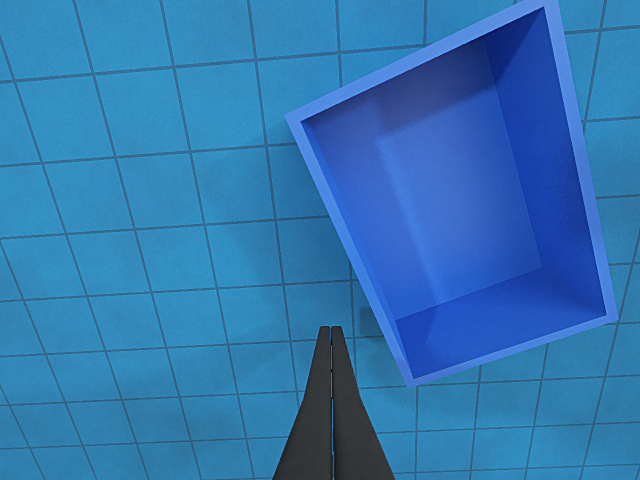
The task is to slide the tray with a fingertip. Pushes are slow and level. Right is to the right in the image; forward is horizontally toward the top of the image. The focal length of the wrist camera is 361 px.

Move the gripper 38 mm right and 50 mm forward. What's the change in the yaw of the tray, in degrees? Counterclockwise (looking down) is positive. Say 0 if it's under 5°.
0

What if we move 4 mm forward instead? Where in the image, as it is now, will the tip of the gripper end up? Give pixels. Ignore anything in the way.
(331, 332)
